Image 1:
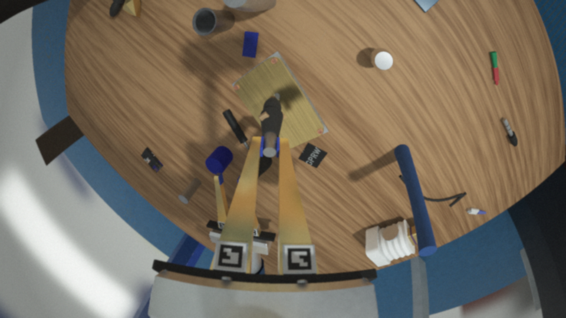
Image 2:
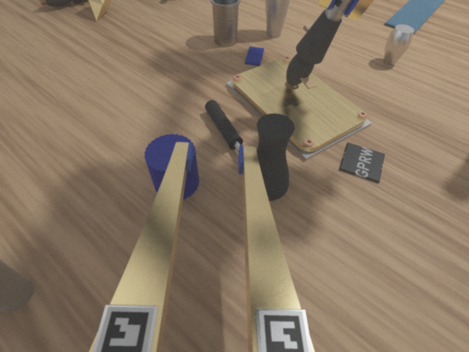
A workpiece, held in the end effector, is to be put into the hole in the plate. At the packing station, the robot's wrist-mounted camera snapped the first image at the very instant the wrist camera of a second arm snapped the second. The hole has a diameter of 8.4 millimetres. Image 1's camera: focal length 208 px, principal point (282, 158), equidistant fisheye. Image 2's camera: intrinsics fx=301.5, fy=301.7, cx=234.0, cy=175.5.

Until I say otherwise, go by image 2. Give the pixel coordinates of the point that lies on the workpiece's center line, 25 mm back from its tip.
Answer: (303, 62)

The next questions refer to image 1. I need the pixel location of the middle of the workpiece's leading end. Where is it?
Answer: (272, 98)

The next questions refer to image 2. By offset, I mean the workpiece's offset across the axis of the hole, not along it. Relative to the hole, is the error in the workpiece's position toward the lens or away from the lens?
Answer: Toward the lens

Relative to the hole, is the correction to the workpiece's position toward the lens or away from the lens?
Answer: Away from the lens

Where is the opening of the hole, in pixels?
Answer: (293, 86)

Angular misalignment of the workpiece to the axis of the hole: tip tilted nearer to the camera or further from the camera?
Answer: Further

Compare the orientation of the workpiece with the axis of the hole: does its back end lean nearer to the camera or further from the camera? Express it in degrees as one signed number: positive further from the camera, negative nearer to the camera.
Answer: -6

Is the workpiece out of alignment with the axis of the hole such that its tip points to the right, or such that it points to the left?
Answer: Left

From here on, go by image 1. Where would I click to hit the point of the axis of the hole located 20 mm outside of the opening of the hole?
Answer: (271, 103)

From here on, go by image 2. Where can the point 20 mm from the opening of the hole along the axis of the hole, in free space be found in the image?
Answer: (298, 64)

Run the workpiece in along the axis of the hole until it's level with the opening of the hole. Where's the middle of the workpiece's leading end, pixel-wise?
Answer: (288, 87)

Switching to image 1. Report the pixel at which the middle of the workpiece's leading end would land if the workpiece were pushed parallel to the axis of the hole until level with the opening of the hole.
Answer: (273, 98)

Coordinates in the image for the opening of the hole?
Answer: (277, 96)

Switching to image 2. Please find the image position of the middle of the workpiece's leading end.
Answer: (289, 85)

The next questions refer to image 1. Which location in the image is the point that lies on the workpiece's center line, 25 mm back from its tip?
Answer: (272, 111)
